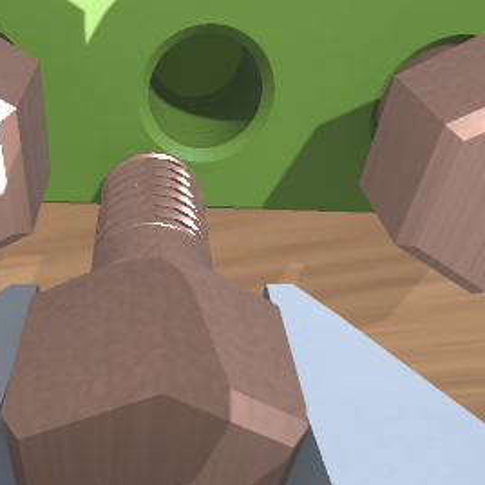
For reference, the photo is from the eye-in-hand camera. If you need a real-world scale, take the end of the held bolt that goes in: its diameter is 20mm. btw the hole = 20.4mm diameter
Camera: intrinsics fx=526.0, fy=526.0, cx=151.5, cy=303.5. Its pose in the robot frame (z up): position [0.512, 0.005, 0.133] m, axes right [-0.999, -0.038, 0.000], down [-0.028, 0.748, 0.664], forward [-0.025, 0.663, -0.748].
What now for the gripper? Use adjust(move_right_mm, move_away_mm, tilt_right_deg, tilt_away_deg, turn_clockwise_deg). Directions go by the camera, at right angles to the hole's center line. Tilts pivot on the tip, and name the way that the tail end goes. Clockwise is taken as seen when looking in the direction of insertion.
adjust(11.5, -16.7, 0, 0, 0)
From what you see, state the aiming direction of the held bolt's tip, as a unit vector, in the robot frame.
[0.00, 0.00, -1.00]
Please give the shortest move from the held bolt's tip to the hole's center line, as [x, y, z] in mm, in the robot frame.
[-8.9, -18.2, 0.0]
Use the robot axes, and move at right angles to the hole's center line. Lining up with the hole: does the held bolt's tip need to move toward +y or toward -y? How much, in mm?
18 mm -y
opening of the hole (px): (205, 98)
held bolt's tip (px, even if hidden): (151, 196)
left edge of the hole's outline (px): (148, 104)
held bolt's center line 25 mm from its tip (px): (151, 277)
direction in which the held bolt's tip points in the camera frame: [0.00, -0.67, 0.75]
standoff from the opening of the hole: 3 mm
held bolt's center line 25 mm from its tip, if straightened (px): (151, 277)
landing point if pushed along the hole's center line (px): (151, 189)
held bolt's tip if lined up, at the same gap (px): (207, 105)
